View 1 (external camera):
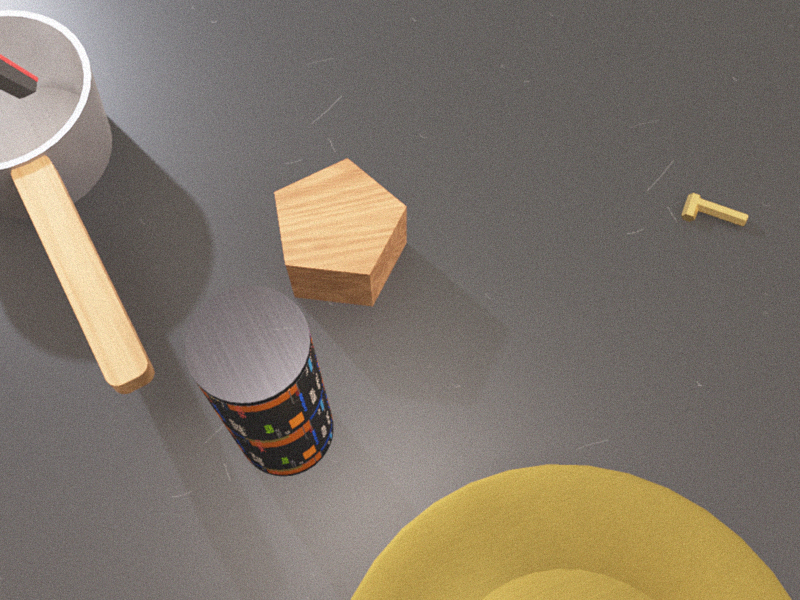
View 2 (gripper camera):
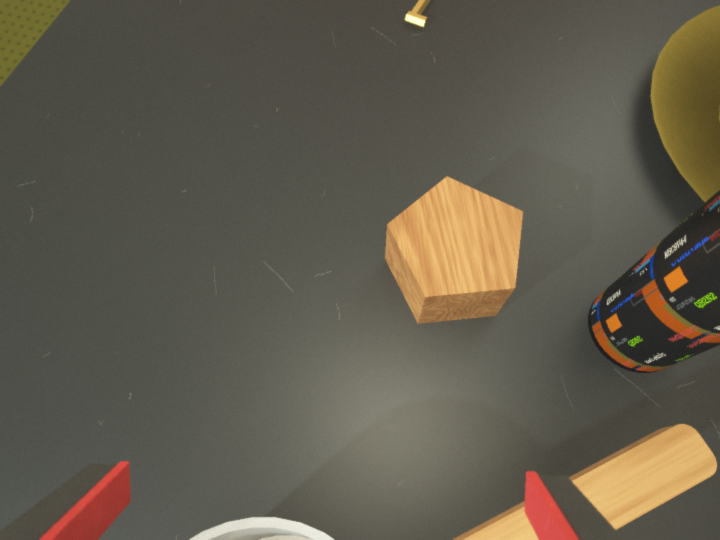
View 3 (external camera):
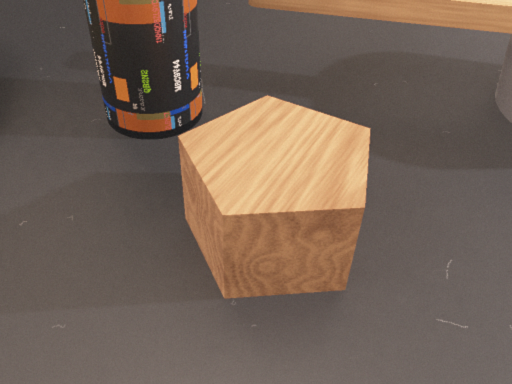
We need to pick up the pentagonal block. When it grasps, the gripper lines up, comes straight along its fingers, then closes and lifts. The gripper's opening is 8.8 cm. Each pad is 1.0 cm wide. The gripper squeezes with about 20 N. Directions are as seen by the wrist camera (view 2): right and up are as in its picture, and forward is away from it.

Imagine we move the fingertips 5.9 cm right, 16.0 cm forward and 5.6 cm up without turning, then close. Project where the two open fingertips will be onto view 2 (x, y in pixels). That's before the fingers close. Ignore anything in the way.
(373, 254) and (536, 256)

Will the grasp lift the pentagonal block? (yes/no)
yes
